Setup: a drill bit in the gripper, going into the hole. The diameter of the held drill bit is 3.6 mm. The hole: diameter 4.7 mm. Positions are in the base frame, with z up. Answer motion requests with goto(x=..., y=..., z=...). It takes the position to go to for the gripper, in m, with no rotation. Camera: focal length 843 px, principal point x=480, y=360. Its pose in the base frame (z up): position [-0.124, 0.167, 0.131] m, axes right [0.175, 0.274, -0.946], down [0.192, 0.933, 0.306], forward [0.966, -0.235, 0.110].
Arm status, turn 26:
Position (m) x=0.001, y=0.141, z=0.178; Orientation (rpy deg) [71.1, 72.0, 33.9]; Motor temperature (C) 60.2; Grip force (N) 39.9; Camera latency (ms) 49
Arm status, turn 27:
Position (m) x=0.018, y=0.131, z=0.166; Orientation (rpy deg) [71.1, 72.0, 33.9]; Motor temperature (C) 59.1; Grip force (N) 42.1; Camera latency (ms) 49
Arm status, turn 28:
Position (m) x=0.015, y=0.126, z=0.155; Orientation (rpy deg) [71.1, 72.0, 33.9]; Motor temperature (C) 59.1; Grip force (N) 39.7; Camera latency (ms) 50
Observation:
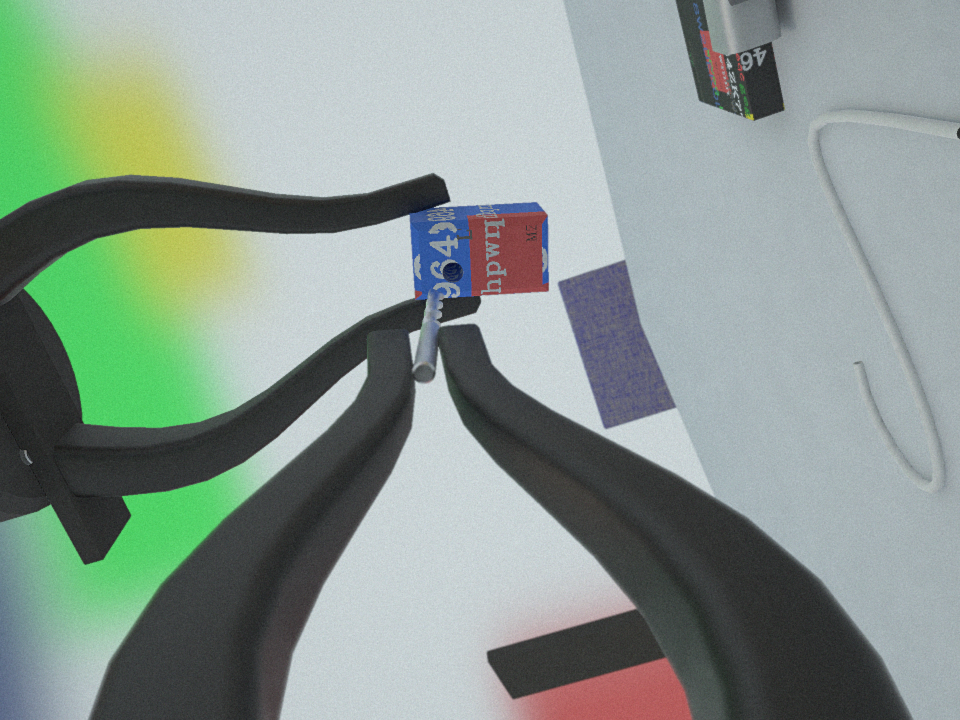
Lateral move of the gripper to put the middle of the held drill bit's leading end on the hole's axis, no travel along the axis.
goto(x=0.014, y=0.124, z=0.150)
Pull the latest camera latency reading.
50 ms
